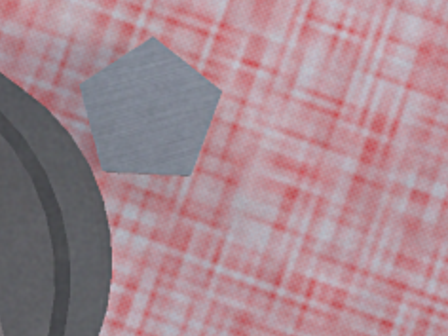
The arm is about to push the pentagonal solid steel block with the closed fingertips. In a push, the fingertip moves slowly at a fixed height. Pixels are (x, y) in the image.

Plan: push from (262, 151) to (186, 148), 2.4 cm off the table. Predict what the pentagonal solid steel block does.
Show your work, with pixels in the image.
In the image, it goes mostly left.
The center of mass is at (150, 115).
The push's line passes below the center of mass.
Pushing left, below the center of mass, turns it clockwise.
Answer: It slides, and turns clockwise by about 15° (seen from above).
